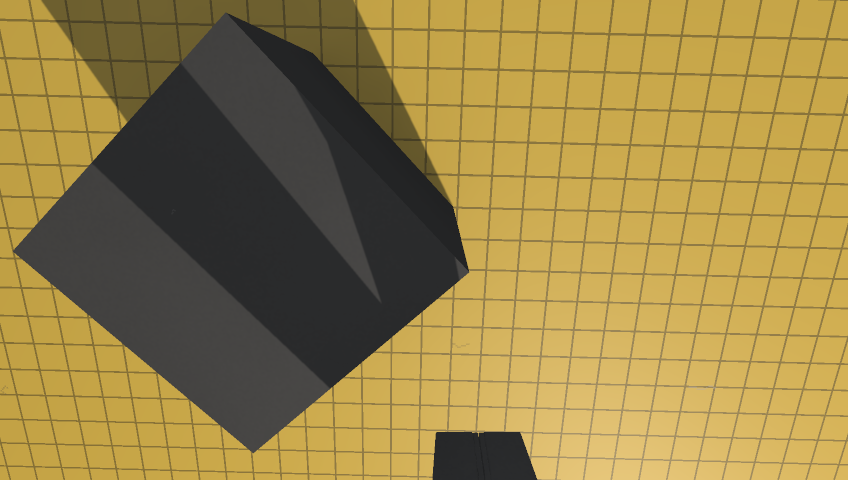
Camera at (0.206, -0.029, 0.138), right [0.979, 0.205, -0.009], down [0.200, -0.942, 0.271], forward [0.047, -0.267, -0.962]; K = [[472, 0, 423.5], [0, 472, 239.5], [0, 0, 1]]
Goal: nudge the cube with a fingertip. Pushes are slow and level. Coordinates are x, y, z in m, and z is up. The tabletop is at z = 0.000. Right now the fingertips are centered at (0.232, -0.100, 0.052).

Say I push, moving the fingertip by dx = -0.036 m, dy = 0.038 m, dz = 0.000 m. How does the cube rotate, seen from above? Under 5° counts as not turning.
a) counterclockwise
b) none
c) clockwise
a

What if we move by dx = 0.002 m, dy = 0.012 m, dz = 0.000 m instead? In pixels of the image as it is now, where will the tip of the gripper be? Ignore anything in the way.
(500, 421)

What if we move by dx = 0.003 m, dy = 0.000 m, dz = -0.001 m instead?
(488, 464)

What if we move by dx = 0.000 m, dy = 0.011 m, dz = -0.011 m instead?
(483, 390)
